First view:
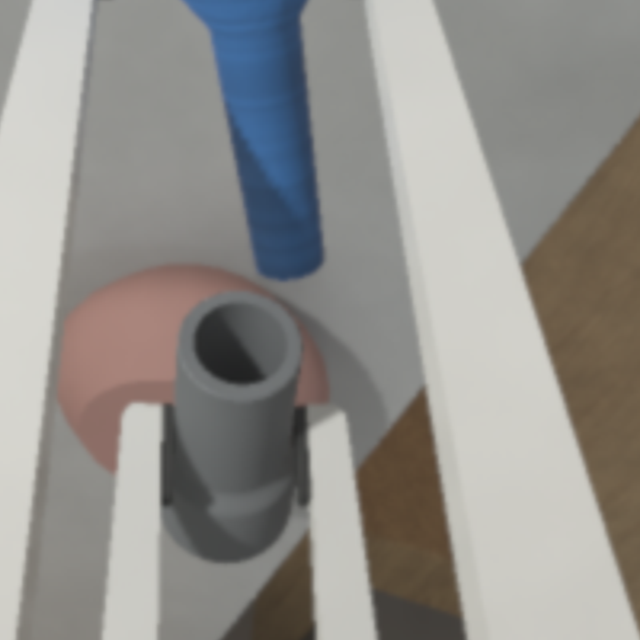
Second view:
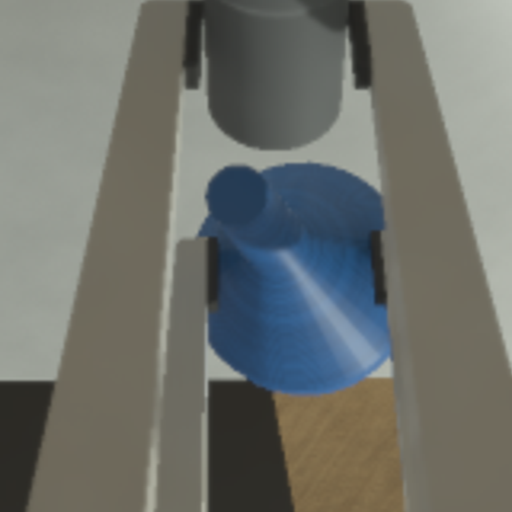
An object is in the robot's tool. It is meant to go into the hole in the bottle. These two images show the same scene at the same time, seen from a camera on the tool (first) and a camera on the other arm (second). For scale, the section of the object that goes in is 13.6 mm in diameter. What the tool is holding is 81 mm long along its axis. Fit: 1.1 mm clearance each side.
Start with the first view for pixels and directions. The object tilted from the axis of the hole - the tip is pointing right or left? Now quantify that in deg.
14° right
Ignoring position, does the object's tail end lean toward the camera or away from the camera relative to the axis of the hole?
Away
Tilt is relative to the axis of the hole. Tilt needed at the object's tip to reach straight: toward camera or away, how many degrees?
Away, 20°
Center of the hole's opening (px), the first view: [240, 342]
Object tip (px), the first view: [290, 261]
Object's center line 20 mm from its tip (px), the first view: [272, 144]
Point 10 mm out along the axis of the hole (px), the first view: [244, 306]
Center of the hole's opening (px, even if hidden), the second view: [274, 100]
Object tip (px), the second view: [236, 194]
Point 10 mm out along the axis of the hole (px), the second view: [273, 140]
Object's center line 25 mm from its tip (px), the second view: [262, 227]
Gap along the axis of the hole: 2.32 cm
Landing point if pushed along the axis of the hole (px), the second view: [234, 106]
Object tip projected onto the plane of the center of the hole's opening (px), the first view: [278, 349]
